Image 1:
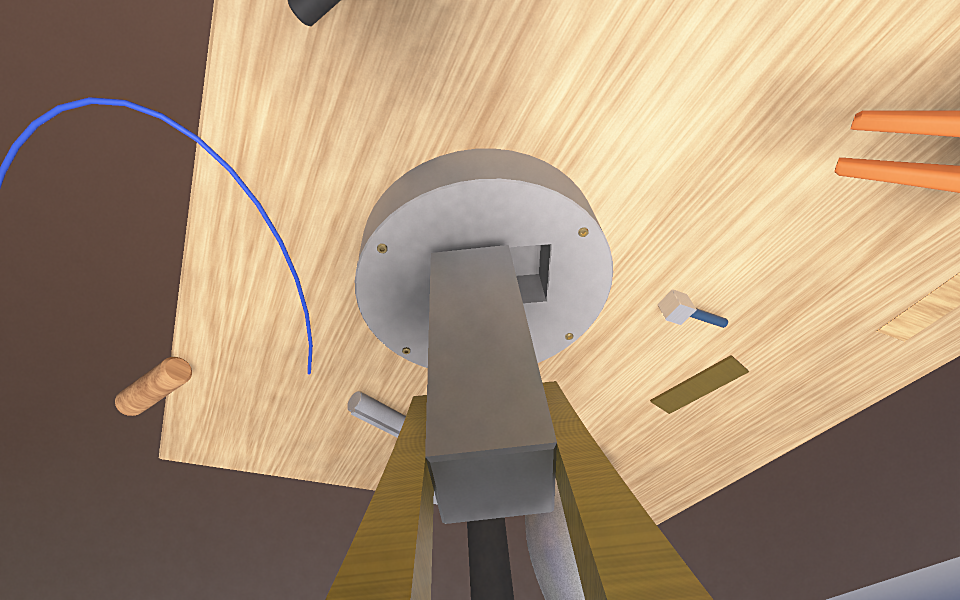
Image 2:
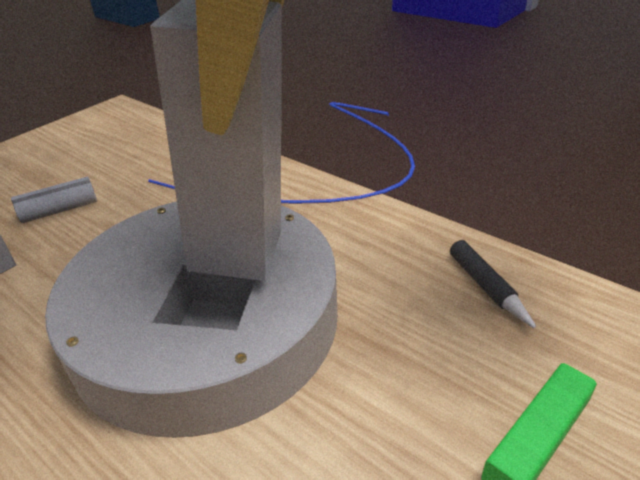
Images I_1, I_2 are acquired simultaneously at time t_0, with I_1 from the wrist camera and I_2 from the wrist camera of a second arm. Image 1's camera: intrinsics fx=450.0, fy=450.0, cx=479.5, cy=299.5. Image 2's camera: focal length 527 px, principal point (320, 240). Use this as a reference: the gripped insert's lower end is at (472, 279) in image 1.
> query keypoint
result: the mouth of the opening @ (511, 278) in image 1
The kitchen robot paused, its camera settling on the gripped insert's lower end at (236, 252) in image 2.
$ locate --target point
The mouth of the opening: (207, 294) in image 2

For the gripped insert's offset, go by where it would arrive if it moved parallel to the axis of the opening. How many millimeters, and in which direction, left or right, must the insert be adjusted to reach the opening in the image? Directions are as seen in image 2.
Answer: 17.5 mm, left

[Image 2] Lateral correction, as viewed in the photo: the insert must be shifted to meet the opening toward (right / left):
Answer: Left

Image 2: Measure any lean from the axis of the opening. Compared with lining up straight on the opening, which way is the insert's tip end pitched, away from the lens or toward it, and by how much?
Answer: Away from the lens, 2°

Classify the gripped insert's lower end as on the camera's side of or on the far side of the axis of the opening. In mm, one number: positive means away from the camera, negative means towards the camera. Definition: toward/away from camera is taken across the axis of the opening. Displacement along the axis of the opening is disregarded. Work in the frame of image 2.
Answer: +14.8

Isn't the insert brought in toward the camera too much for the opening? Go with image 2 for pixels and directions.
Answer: No

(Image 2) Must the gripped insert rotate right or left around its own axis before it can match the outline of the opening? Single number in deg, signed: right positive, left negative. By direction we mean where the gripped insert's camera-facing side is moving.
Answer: -1

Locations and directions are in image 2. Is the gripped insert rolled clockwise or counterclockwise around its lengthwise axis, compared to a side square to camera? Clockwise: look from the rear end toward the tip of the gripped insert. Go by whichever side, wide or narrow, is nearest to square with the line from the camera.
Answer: Clockwise

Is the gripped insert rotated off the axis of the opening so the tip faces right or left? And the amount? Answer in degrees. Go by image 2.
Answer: Left, 5°
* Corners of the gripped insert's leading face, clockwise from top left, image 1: (433, 253), (505, 246), (508, 303), (442, 310)
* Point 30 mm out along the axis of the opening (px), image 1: (519, 317)
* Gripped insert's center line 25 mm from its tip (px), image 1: (476, 310)
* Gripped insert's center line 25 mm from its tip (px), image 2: (233, 210)
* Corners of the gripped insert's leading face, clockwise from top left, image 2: (212, 226), (278, 234), (263, 280), (190, 271)
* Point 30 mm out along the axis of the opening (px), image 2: (195, 245)
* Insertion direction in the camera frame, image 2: [0.05, 0.79, 0.62]
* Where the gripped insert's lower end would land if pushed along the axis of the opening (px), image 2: (239, 267)
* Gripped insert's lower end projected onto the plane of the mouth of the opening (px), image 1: (471, 267)

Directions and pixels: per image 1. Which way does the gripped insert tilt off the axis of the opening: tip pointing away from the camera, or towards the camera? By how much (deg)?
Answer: Away, 6°

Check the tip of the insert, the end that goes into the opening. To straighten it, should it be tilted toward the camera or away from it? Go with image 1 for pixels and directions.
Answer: Toward the camera
